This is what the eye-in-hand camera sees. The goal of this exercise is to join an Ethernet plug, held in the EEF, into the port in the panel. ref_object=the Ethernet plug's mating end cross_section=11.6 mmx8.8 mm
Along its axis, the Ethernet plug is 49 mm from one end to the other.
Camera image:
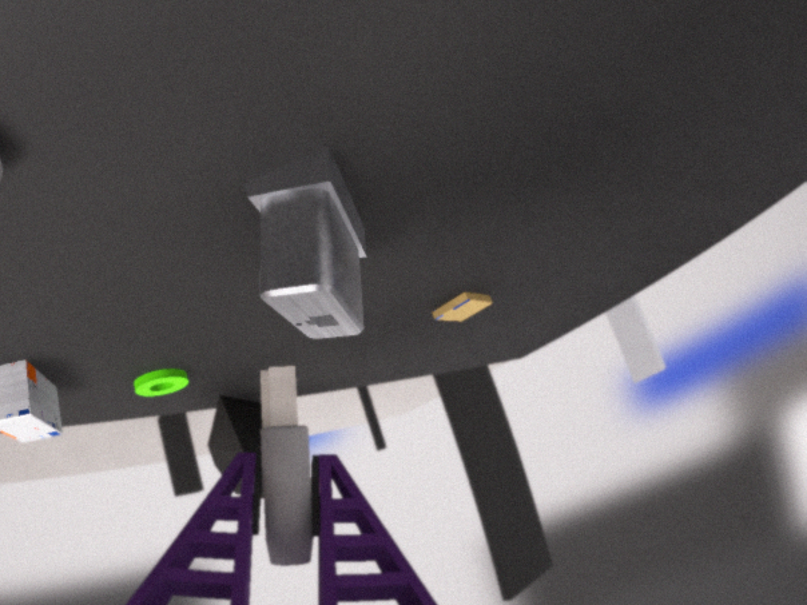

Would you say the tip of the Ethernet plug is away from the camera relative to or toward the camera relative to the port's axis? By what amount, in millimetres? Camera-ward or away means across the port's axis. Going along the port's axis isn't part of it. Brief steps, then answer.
Leading end at (281, 370), port at (324, 321)
Gap along the axis ≈ 19.7 mm
Pushed straight in, it lands at (281, 298)
Its miss has a component of 23.3 px toward the camera
Scale that way ≈ 1.04 px/mm
Offset = 23.3 / 1.04 = 22.4 mm
Answer: Toward, 22.4 mm
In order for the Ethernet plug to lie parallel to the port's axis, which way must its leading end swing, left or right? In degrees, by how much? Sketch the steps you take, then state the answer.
Leading end at (281, 370)
30 mm back along its center line: (287, 486)
If it were straight, that would be at (283, 486)
The difference has a component of 4.0 px right
At about 3.96 px/mm, that's 4.0 / 3.96 = 1.0 mm
Its back end leans asin(1.0 / 30) = 2° that way, so its leading end points left
Answer: Right, 2°
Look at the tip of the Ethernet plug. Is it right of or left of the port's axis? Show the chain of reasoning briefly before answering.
Leading end at (281, 370), port at (324, 321)
Gap along the axis ≈ 19.7 mm
Pushed straight in, it lands at (281, 298)
Its miss has a component of 42.9 px left
Scale that way ≈ 3.42 px/mm
Offset = 42.9 / 3.42 = 12.5 mm
Answer: Left
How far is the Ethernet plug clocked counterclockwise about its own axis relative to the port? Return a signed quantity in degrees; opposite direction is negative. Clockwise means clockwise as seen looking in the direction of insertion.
-19
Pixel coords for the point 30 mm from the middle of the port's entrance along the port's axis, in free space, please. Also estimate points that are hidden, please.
(327, 416)
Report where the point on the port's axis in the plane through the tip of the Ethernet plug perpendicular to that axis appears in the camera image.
(326, 383)
